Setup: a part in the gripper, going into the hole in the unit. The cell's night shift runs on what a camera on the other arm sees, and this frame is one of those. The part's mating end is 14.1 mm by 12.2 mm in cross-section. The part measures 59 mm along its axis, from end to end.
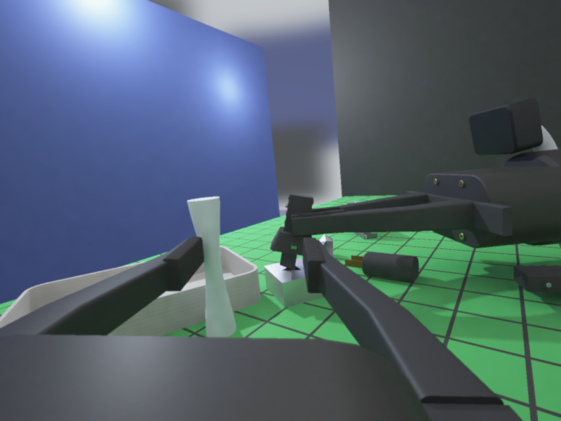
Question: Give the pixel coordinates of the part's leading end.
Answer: (289, 266)
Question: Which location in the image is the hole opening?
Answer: (292, 268)
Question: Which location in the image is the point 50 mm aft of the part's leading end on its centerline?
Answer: (299, 206)
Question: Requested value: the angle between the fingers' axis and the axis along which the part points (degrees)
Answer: 75.4°
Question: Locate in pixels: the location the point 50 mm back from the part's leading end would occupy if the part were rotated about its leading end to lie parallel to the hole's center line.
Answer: (283, 206)
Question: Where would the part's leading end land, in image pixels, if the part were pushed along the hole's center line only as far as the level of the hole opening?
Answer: (289, 268)
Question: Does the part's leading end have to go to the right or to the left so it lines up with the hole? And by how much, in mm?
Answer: right, 2.0 mm
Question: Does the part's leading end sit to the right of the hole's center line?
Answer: no
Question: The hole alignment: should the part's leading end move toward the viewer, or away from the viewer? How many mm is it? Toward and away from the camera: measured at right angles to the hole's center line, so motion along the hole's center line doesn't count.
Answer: Hard to tell from this view: probably between 6.0 mm toward and 5.0 mm away. I'd look again from closer, or from another side.
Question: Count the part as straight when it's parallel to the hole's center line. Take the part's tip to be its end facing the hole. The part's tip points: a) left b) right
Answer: a
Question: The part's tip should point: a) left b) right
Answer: b
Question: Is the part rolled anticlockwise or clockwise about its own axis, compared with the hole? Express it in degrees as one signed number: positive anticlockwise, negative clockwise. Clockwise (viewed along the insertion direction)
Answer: -22.6
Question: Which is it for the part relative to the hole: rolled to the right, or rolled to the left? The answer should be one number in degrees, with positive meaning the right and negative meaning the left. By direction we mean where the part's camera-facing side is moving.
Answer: -22.6
